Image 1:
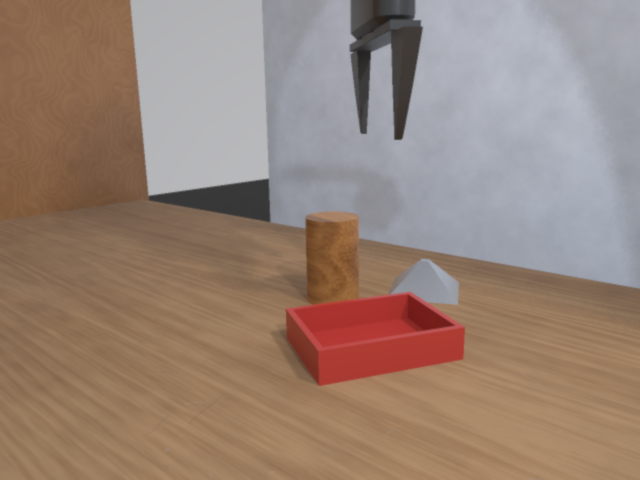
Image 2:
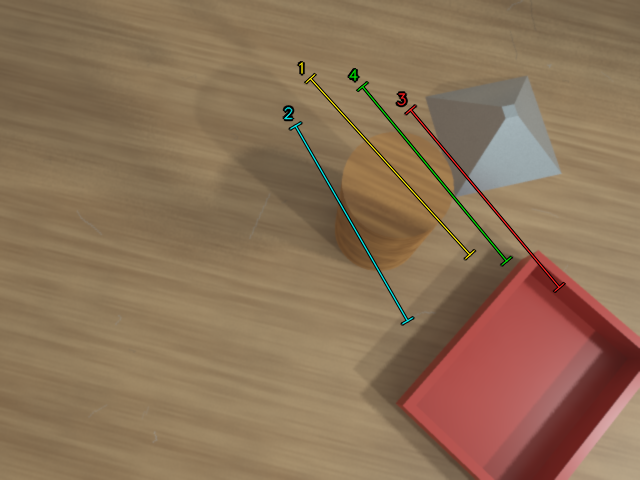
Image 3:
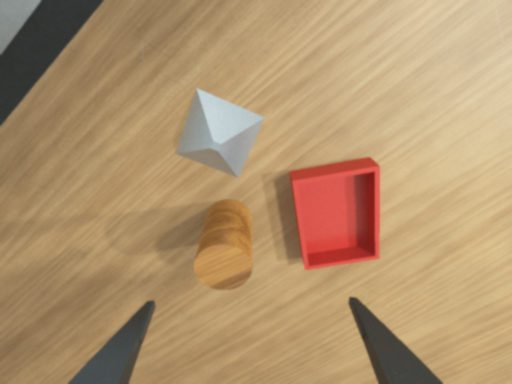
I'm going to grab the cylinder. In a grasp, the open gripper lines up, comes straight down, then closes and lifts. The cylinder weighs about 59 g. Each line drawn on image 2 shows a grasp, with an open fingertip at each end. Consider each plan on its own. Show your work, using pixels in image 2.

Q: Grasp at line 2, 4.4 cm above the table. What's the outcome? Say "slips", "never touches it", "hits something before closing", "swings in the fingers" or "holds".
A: Open fingertips: (295, 125) and (407, 320)
Way in: clear.
The fingers overlap it by 2.5 cm from their tips.
They meet a corner or a slope.
That's too steep for friction to hold.
Answer: slips

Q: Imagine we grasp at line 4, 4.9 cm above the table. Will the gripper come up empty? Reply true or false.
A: Open fingertips: (362, 86) and (506, 261)
Way in: clear.
The fingers overlap it by 2.0 cm from their tips.
They meet a corner or a slope.
That's too steep for friction to hold.
Answer: true

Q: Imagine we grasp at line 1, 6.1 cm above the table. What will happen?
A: Open fingertips: (310, 78) and (469, 254)
Way in: clear.
The fingers overlap it by 0.7 cm from their tips.
Width at the pads: 4.1 cm
Once gripped, the pads press on it about 10° from head-on.
Weight: about 59 g
Center of mass: (386, 209), 0.5 cm horizontally from the middle of where it's gripped
The pads can hold that.
Answer: It's held firmly, and lifts cleanly.
